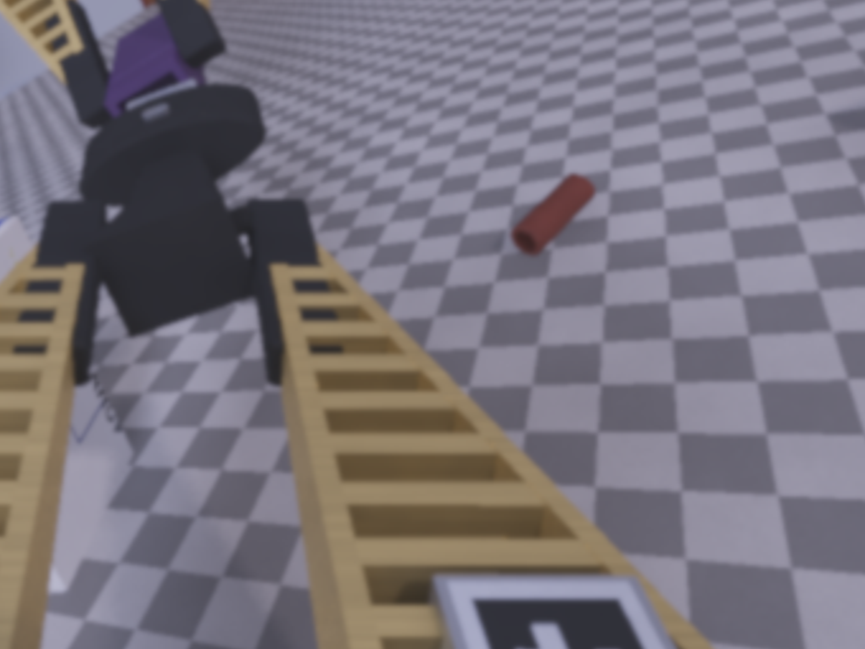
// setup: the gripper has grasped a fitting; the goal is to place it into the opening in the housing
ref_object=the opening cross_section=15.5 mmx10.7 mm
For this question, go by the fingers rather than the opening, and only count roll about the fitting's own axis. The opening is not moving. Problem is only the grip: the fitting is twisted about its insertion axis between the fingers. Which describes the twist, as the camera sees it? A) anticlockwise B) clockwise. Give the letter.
A
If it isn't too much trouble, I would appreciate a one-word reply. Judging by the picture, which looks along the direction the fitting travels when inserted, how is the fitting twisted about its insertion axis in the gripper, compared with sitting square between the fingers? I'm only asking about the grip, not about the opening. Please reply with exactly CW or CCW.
CCW
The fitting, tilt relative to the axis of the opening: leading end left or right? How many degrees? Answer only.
Left, 1 degree
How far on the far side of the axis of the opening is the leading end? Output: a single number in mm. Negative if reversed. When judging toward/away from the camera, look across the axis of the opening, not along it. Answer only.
-4
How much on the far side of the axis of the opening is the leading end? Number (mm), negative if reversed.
-4
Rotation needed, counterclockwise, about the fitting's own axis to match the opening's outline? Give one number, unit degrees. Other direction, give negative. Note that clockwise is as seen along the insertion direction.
12
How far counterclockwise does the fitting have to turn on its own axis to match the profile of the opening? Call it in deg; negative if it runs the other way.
12
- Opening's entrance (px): (156, 105)
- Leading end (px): (169, 110)
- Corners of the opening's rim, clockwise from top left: (115, 104), (171, 70), (197, 106), (141, 139)
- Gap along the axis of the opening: 11 mm
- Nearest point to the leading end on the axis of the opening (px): (155, 126)
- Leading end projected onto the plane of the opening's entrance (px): (169, 90)
